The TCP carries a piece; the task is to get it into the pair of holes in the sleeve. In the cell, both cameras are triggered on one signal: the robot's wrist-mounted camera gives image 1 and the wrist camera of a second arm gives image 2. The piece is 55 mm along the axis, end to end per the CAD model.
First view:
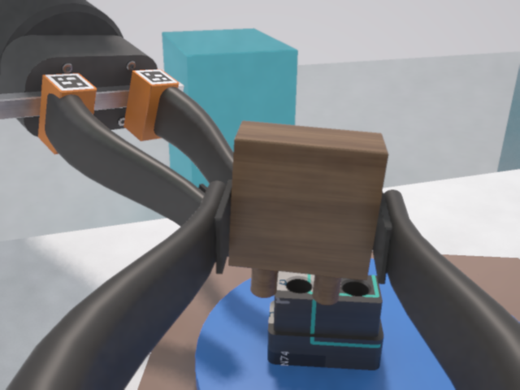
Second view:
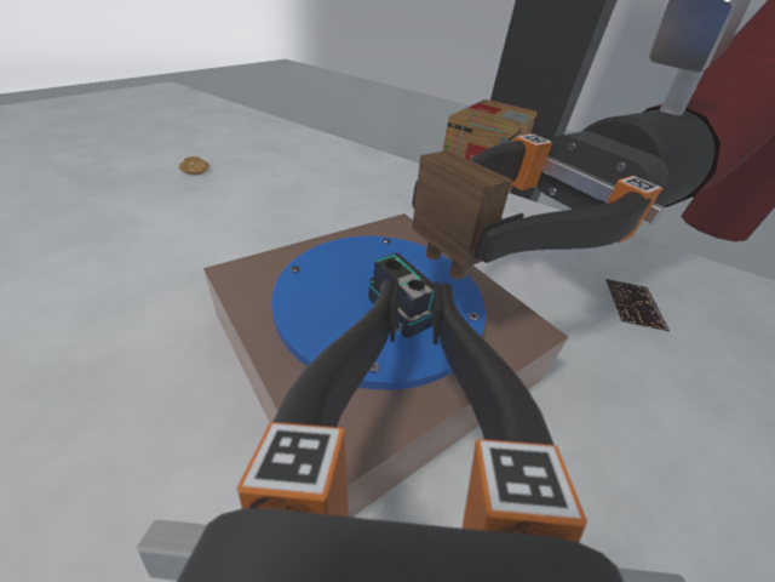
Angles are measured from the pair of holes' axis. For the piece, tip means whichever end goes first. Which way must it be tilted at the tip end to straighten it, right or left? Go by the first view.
right

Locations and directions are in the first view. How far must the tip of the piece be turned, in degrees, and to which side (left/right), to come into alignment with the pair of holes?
3 degrees, right

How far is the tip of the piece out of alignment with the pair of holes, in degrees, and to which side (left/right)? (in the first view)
3 degrees, left

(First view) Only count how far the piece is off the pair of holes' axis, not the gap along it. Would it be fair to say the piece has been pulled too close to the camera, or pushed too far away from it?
pulled

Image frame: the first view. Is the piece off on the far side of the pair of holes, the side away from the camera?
No

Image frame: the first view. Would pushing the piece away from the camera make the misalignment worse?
No

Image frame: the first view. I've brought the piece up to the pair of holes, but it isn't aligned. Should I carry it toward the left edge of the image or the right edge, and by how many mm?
The right edge, 11 mm

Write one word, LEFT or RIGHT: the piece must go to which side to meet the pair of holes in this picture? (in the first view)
RIGHT
